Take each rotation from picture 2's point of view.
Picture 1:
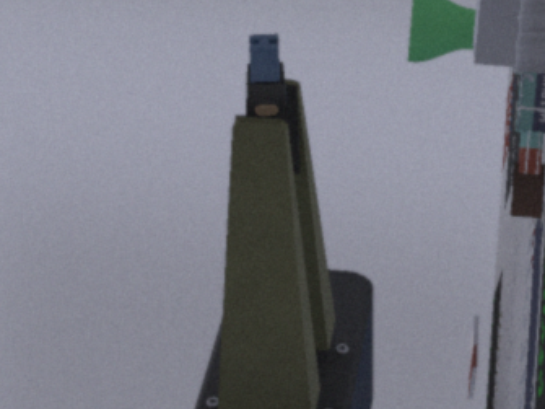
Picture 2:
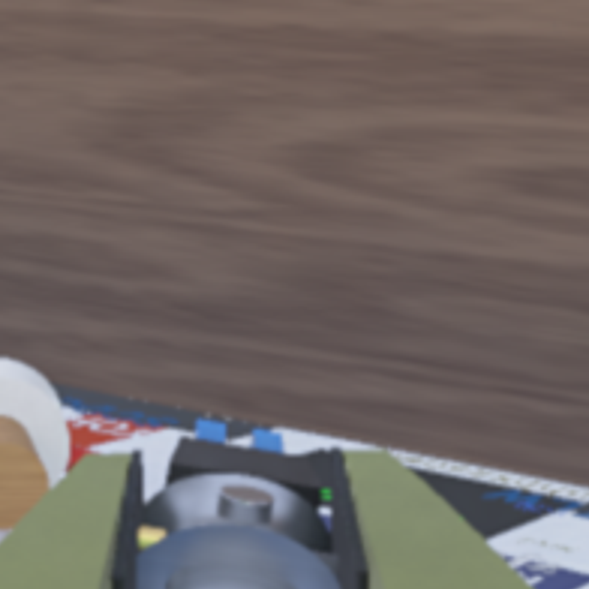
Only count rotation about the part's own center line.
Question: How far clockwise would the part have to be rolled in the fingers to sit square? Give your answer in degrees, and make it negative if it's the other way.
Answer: -11
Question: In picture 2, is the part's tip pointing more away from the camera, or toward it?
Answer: away
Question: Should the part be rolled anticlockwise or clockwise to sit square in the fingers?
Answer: anticlockwise
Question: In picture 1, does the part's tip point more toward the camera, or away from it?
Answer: toward
